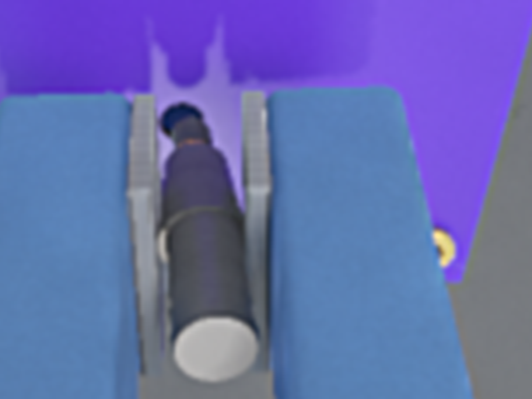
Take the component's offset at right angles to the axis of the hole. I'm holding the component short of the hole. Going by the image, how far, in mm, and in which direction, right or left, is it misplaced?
1.0 mm, right
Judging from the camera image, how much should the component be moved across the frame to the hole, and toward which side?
1.0 mm toward the left
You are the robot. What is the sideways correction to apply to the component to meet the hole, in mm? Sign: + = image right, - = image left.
-1.0 mm
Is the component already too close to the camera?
Yes
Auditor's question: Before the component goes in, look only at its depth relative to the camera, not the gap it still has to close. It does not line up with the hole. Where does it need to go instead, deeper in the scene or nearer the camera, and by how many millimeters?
Deeper in the scene, 2.1 mm
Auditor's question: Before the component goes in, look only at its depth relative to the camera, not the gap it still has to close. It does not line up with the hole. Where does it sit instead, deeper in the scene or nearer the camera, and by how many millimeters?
Nearer the camera, 2.1 mm
